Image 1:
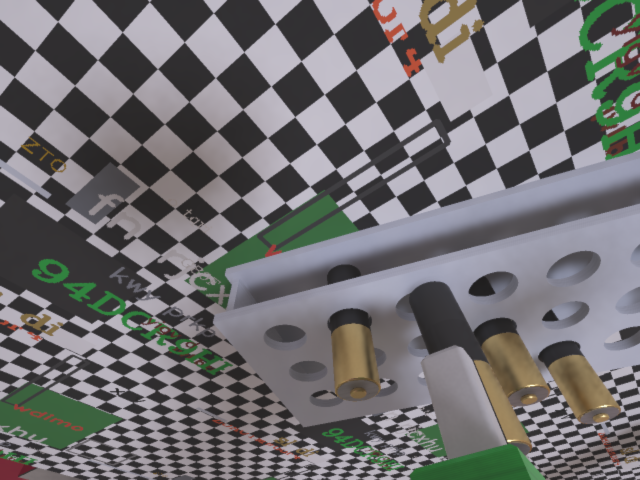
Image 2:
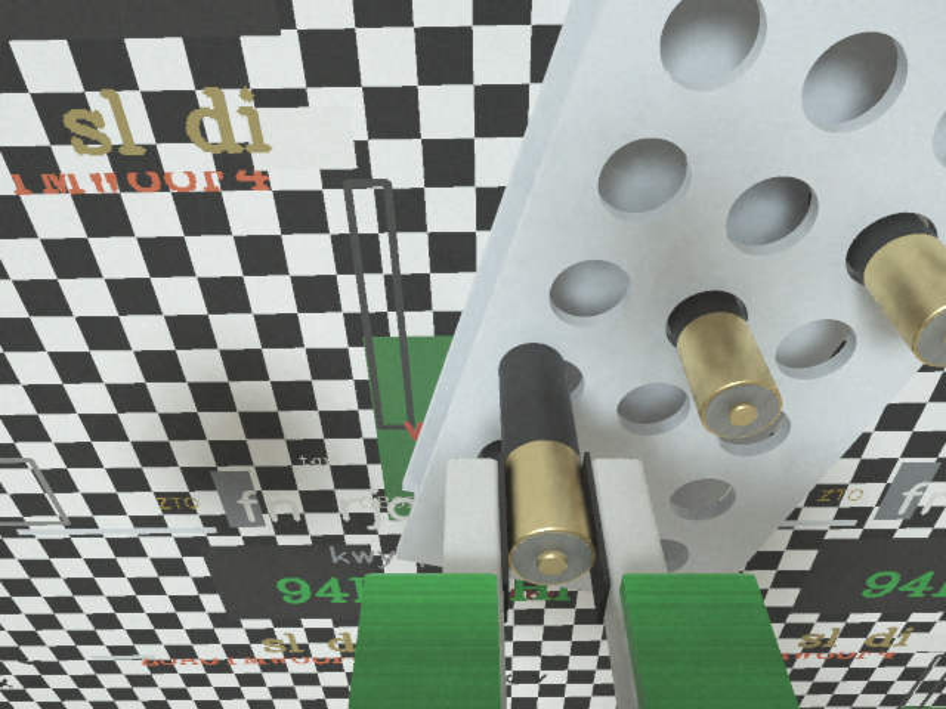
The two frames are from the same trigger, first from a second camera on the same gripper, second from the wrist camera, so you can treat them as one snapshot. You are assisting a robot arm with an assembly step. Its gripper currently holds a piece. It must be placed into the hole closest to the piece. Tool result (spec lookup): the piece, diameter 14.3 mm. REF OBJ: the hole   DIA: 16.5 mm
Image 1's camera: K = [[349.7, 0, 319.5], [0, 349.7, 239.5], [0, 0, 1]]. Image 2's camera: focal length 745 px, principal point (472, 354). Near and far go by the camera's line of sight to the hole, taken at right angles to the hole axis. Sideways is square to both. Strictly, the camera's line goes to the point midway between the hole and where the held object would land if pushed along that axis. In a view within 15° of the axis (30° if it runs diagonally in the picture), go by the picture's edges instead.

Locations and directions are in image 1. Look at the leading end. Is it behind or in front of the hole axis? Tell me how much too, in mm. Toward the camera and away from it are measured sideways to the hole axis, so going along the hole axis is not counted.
4.8 mm in front
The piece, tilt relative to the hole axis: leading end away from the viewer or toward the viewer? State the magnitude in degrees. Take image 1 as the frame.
1° away
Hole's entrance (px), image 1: (418, 306)
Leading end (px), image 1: (429, 295)
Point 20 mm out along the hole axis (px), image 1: (435, 356)
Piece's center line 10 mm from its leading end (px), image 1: (439, 318)
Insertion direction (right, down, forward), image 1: [-0.03, -0.63, 0.78]
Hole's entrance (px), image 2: (546, 386)
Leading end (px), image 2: (531, 368)
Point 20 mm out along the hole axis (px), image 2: (554, 453)
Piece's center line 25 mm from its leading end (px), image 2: (540, 450)
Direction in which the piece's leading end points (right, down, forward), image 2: [0.00, -0.59, 0.80]
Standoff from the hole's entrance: 0.5 mm
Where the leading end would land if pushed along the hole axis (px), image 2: (531, 367)
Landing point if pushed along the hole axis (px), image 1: (428, 294)
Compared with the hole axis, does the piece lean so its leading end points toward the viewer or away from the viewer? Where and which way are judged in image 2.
Away
